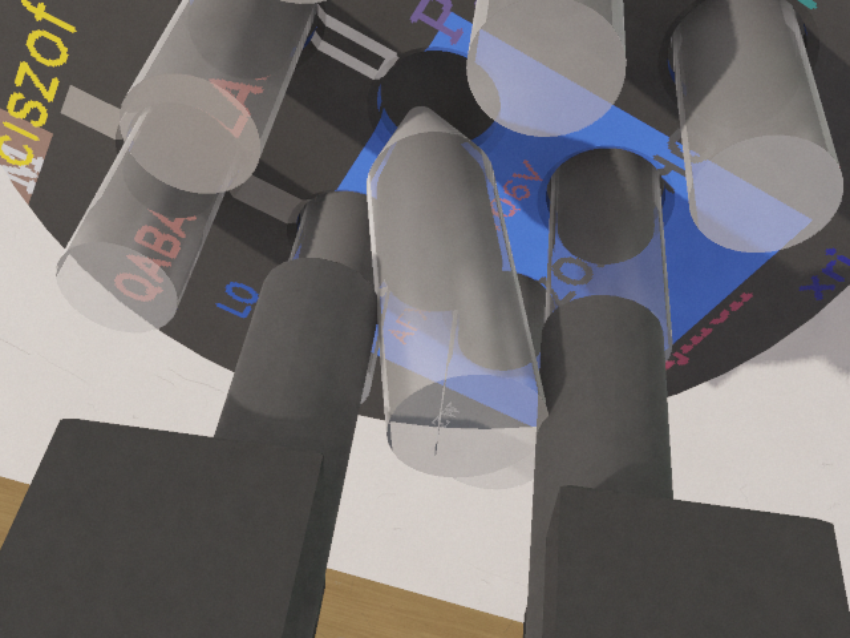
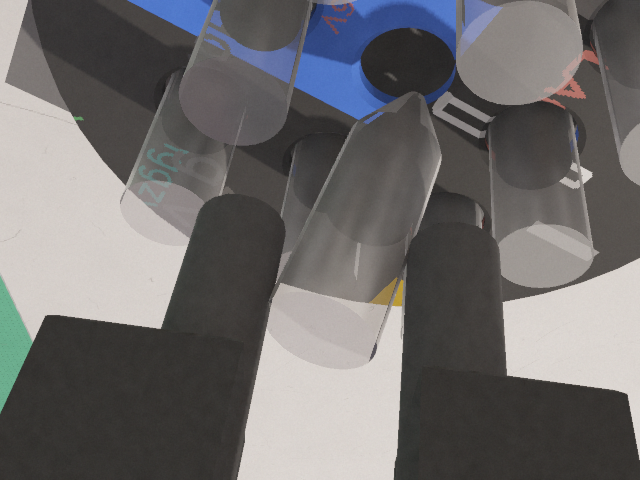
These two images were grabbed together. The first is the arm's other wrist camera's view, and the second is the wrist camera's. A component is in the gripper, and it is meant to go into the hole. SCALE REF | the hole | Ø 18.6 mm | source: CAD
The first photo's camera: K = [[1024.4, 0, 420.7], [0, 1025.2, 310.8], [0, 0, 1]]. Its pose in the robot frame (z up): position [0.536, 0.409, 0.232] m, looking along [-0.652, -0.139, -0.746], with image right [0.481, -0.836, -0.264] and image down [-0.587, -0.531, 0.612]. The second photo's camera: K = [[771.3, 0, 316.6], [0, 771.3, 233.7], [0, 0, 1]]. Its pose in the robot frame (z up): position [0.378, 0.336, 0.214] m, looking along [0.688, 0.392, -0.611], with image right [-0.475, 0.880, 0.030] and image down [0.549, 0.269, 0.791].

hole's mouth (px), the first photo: [437, 110]
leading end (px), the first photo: [420, 118]
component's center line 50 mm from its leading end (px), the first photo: [460, 381]
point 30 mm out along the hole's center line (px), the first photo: [412, 241]
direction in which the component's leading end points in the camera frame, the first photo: [-0.09, -0.70, 0.70]
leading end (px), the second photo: [414, 100]
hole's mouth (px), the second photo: [406, 73]
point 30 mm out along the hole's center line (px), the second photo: [398, 180]
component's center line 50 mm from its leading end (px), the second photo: [333, 297]
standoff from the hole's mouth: 6 mm
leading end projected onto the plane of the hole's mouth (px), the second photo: [415, 83]
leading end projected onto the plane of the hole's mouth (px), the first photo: [424, 97]
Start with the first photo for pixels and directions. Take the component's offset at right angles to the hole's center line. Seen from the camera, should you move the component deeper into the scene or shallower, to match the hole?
Deeper
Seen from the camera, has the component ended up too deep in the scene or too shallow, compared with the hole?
Too shallow
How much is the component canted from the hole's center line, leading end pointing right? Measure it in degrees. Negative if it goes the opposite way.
-11.8
